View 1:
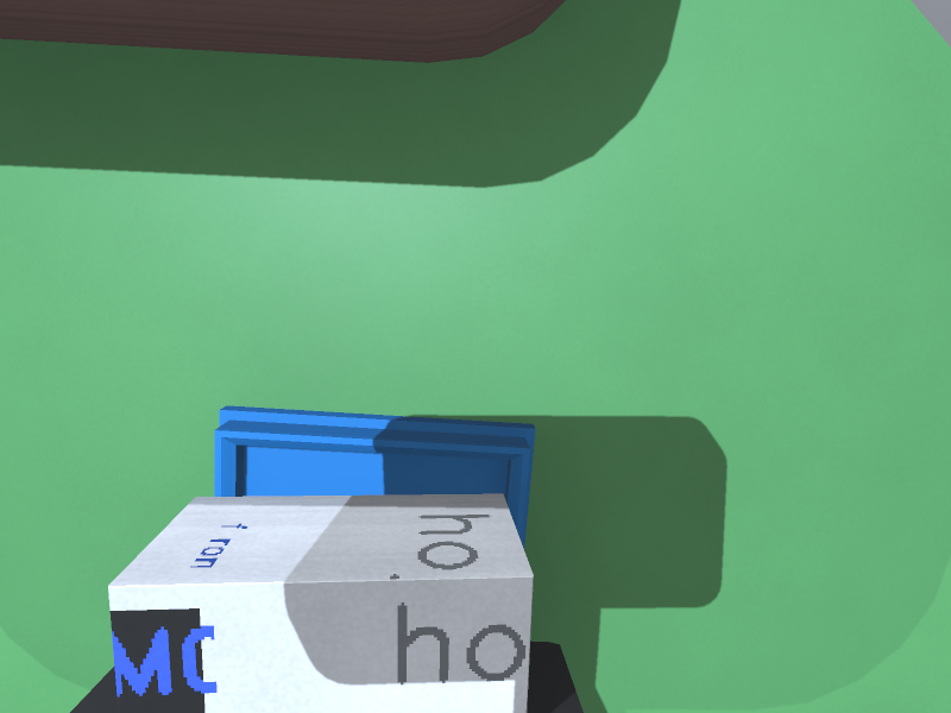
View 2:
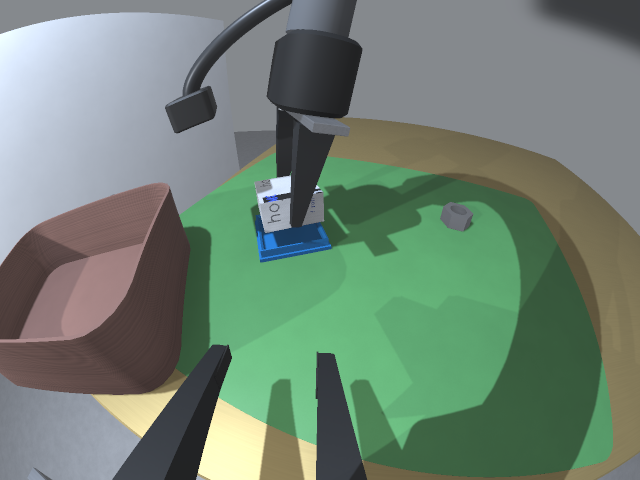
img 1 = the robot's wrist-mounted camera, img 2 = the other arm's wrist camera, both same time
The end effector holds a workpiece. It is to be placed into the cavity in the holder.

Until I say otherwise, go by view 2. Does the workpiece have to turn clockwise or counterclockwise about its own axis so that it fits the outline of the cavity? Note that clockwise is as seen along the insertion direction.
clockwise
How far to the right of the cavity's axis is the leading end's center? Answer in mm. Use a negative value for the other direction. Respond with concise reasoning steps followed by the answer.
Leading end at (288, 213), cavity at (288, 225)
Gap along the axis ≈ 13.9 mm
Pushed straight in, it lands at (290, 225)
Its miss has a component of 1.2 px right
Scale that way ≈ 1.04 px/mm
Offset = 1.2 / 1.04 = 1.2 mm
So: 1.2
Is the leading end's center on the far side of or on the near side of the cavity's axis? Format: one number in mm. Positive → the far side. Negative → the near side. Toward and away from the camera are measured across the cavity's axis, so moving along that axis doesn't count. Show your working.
View 2: leading end at (288, 213), cavity at (288, 225)
View 1: leading end at (354, 632), cavity at (367, 584)
Let g be the gap along the axis, d the offset away from view 2's camera, and s the offset to the right in view 2
s ≈ 1.2 mm
In view 2 it looks 11.4 mm out along the axis: 0.83 g + 0.56 d = 11.4
In view 1 it looks -0.1 mm across the axis (right is positive): 1.0 d + 0.08 s = -0.1
Solving: g = 13.9 mm, d = -0.2 mm
So: -0.2
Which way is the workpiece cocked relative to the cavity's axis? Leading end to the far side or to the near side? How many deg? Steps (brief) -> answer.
Leading end at (288, 213)
20 mm back along its center line: (286, 193)
If it were straight, that would be at (286, 194)
The difference has a component of 0.5 px to the far side
At about 0.5 px/mm, that's 0.5 / 0.5 = 1.0 mm
Its tail end leans asin(1.0 / 20) = 3° that way, so its leading end points to the near side
So: near side, 3°
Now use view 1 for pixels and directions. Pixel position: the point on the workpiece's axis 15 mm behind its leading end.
(343, 694)
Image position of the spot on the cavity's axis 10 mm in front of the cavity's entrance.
(360, 613)
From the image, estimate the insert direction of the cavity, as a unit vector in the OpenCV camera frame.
[-0.04, -0.16, 0.99]
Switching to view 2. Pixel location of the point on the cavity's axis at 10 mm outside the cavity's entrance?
(287, 216)
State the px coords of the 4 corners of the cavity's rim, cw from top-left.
(258, 216), (309, 207), (323, 237), (263, 248)
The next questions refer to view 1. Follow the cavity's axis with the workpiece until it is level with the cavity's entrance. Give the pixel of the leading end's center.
(365, 589)
